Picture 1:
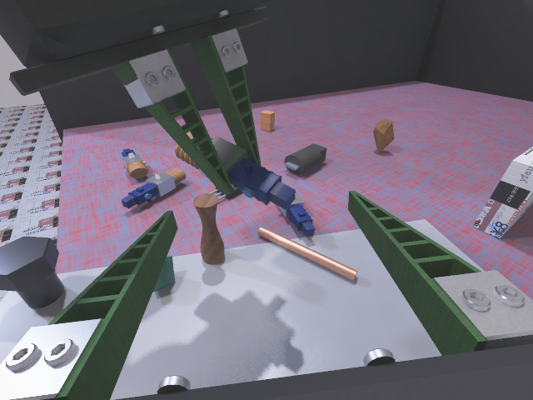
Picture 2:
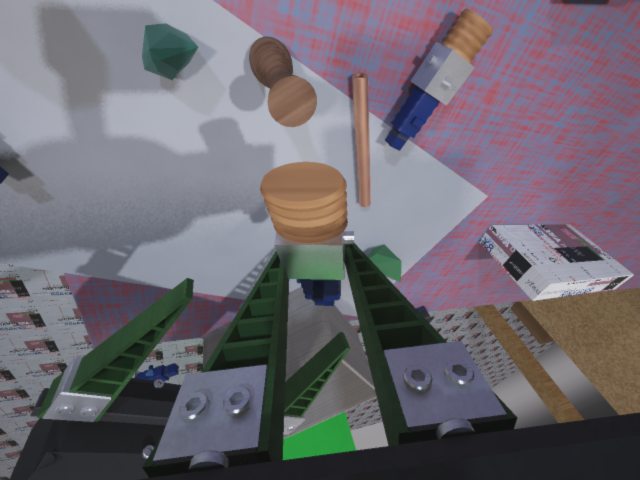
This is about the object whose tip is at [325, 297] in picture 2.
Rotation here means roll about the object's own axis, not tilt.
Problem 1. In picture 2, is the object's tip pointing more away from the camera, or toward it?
Away
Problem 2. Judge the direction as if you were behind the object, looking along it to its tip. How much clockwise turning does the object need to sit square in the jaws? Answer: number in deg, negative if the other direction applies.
-10
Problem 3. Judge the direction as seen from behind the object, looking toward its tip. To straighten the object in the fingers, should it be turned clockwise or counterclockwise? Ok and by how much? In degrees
10° counterclockwise
